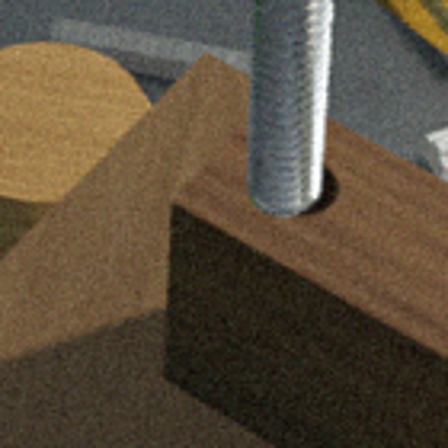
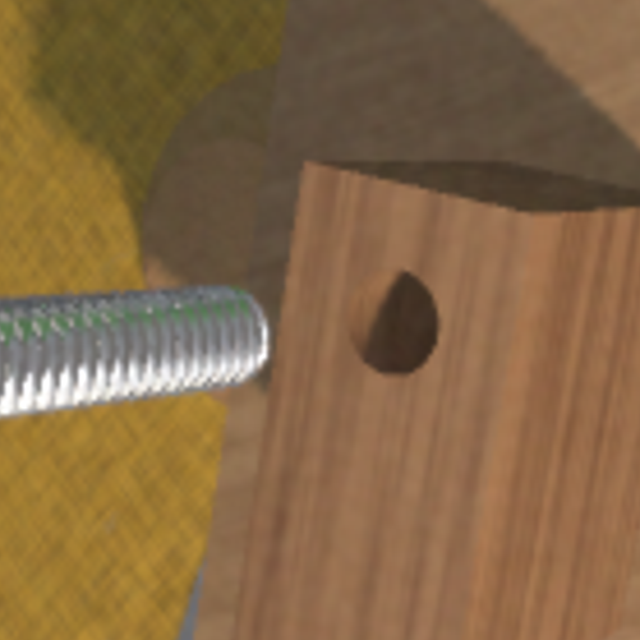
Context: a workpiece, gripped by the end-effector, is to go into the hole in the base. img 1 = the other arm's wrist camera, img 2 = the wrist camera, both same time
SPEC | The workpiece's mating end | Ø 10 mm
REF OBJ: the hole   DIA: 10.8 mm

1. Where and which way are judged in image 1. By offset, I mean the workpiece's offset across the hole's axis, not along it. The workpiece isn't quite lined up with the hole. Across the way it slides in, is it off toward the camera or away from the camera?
toward

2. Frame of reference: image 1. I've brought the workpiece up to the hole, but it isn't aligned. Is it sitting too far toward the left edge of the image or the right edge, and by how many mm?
The left edge, 3 mm

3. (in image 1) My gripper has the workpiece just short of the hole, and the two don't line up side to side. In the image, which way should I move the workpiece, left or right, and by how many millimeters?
Right, 3 mm

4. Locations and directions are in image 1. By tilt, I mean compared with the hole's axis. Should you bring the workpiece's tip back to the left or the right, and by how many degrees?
The left, 2.5°

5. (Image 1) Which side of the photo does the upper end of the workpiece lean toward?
The left.
